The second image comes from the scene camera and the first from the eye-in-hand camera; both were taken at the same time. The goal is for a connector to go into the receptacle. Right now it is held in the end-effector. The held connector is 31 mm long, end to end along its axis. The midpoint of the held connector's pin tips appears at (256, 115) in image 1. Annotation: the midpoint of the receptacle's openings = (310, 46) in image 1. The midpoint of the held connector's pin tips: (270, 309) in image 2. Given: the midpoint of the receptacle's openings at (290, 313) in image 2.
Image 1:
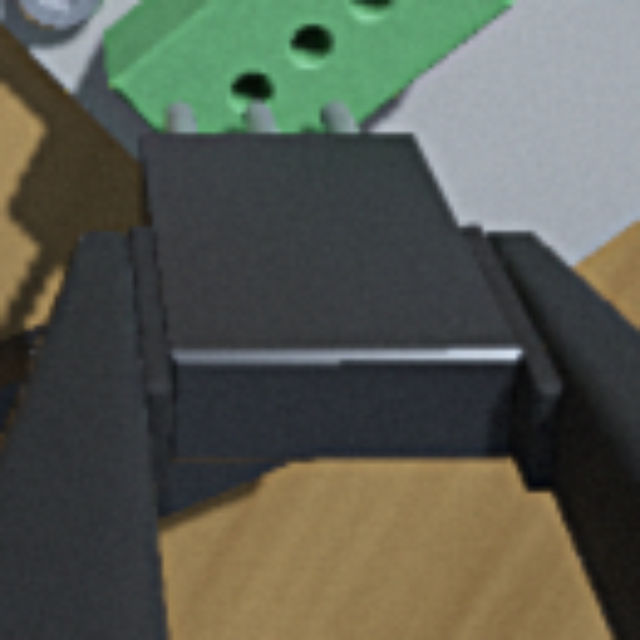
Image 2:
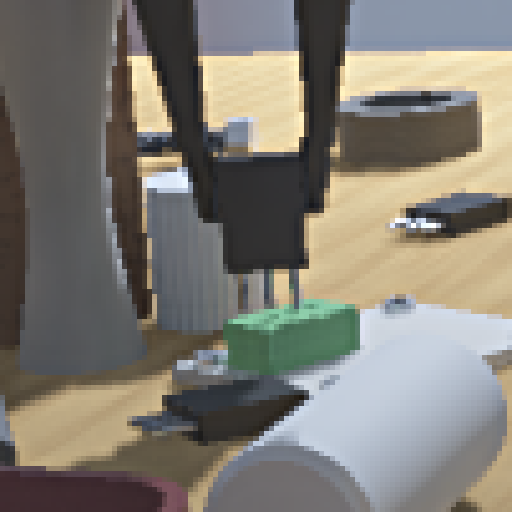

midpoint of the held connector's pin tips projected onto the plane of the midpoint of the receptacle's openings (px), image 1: (252, 101)
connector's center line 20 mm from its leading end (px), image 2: (262, 208)
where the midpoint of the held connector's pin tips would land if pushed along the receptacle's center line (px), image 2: (271, 319)

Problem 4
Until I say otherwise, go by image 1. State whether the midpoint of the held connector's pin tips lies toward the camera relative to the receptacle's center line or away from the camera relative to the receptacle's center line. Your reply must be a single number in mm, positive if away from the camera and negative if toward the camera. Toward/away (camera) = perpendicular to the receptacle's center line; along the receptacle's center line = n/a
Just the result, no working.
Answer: 2.5

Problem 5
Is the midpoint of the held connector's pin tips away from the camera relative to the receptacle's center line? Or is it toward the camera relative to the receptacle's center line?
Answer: away
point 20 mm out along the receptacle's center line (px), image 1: (372, 199)

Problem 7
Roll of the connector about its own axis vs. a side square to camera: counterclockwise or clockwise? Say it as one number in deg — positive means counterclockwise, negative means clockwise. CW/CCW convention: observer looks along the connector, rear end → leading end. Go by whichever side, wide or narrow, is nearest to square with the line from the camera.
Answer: -16
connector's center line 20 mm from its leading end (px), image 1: (306, 285)
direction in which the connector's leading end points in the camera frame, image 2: [0.07, 0.98, 0.19]

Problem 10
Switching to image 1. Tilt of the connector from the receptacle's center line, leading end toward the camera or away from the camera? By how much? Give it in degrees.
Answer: 0 degrees
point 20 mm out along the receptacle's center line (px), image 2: (282, 213)

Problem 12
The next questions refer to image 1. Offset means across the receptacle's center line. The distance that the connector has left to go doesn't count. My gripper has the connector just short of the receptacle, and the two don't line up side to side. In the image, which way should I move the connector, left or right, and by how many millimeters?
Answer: Right, 4.8 mm

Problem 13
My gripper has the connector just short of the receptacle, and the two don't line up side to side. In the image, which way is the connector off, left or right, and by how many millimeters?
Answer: Left, 4.8 mm

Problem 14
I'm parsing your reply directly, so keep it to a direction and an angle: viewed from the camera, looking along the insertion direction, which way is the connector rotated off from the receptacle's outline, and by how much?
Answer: clockwise 42°

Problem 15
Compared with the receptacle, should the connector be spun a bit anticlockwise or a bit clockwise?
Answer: anticlockwise
